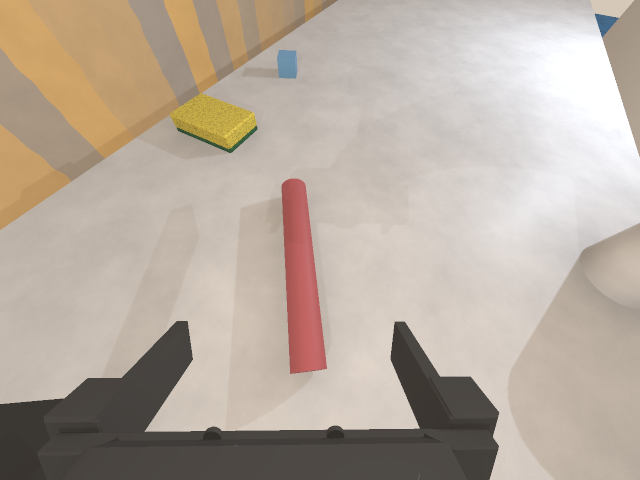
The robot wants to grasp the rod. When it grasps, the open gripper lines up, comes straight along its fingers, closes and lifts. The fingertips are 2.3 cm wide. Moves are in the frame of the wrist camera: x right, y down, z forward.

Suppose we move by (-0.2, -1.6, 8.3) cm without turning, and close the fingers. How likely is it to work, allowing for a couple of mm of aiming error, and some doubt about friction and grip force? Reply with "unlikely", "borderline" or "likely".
borderline

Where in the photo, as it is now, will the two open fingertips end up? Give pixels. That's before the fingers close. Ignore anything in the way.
(241, 280) and (361, 281)

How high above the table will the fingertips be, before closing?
3.2 cm

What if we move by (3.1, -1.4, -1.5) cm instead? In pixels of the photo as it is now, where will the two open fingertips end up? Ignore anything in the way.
(240, 324) and (468, 324)

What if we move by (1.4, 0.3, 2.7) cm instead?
(236, 325) and (400, 326)
